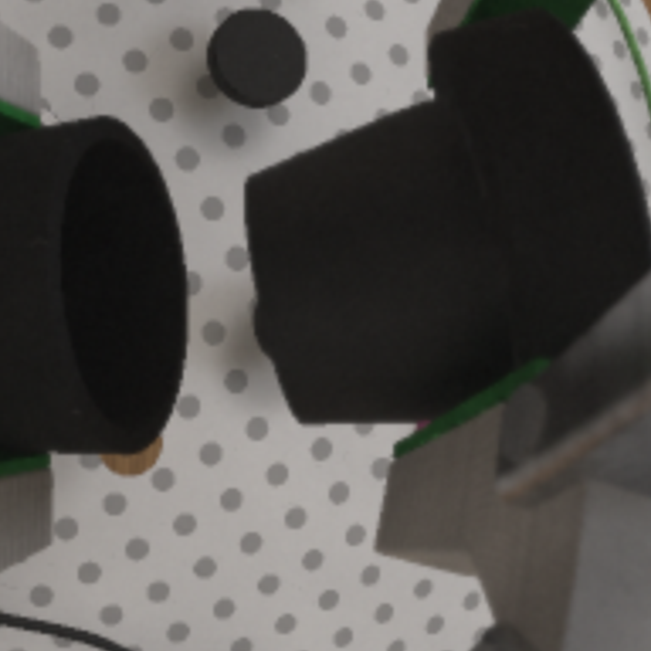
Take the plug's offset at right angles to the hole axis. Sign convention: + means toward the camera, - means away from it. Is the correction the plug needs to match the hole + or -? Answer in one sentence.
The correction is +.

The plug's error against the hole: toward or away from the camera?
Away

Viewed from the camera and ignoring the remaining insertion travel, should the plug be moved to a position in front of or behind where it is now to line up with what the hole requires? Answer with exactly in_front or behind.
in_front

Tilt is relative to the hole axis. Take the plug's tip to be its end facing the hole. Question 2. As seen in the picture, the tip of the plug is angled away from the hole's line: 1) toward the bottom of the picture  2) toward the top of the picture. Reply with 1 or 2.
1

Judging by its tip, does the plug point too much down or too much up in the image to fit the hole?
down

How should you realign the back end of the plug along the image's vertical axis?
Tilt it down

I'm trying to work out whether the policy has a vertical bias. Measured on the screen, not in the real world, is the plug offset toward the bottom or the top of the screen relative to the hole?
Bottom

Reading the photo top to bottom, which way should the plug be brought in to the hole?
Toward the top

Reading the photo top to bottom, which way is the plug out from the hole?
Toward the bottom

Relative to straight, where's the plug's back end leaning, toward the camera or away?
It's leaning away from the camera.
